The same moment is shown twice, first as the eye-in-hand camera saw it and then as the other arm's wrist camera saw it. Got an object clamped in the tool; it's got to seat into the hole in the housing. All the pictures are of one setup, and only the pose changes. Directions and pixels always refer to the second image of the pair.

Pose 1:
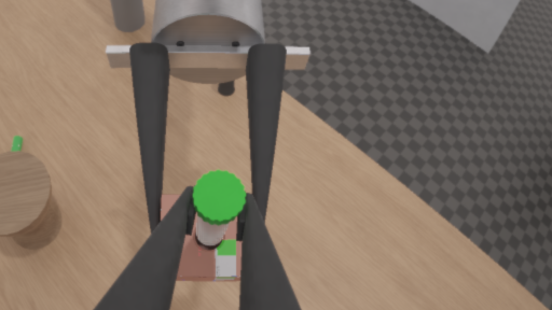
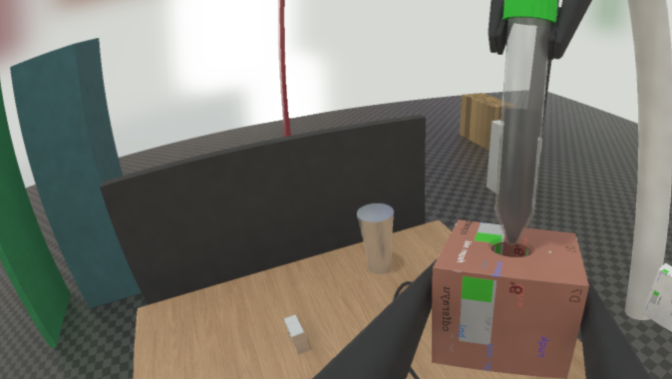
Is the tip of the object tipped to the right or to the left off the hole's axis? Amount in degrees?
2° right

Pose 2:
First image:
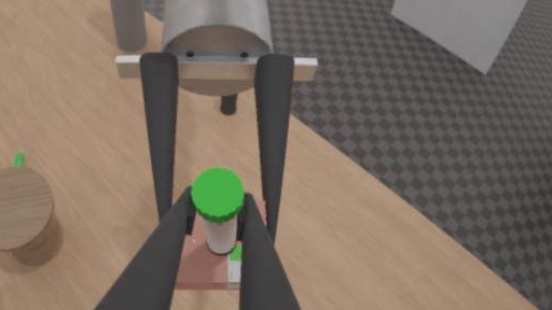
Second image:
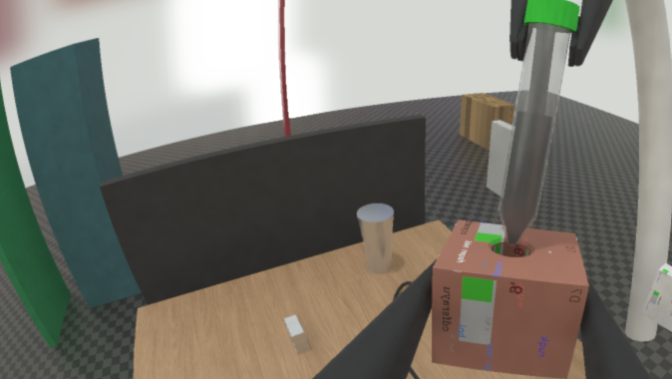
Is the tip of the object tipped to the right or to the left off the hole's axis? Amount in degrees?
3° left

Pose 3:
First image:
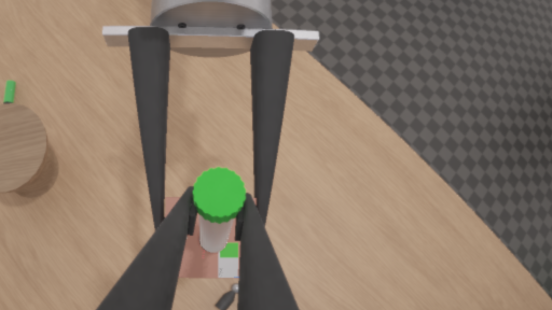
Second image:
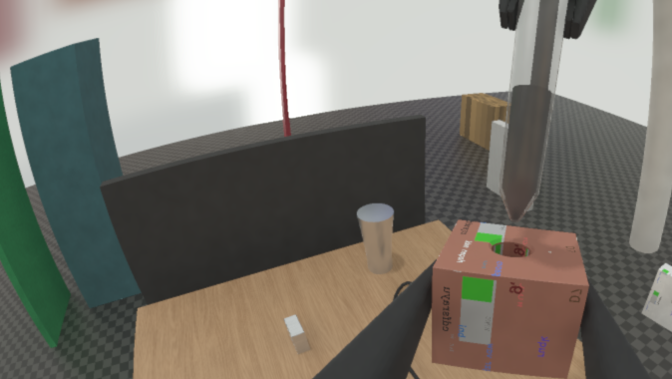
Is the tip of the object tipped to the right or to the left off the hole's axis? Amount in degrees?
1° left

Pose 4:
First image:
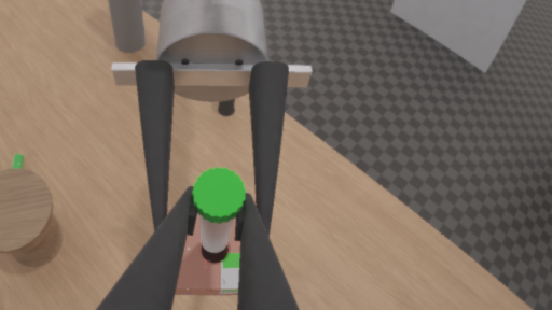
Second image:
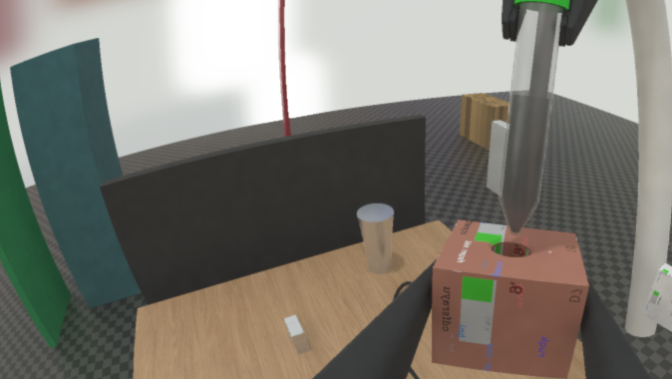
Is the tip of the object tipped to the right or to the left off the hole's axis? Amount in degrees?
0°

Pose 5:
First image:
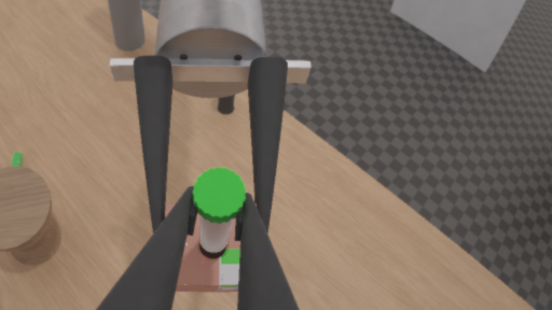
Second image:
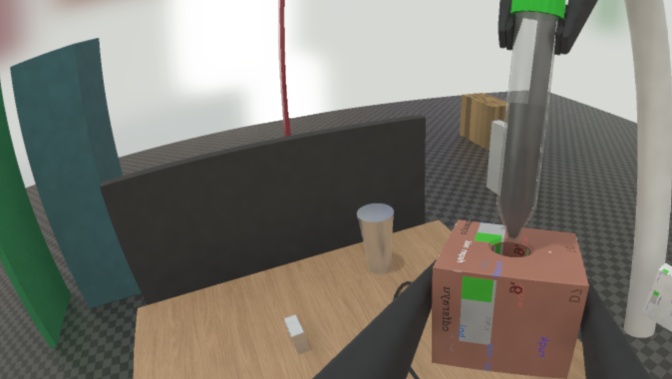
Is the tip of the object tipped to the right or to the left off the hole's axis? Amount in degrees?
0°

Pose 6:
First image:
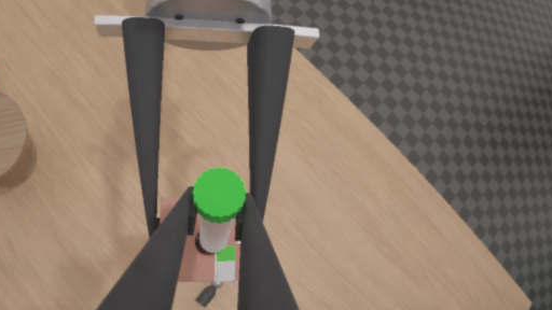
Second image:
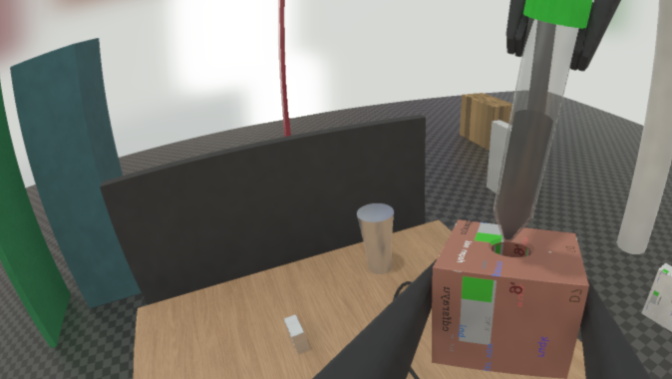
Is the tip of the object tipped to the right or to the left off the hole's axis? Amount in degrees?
5° left
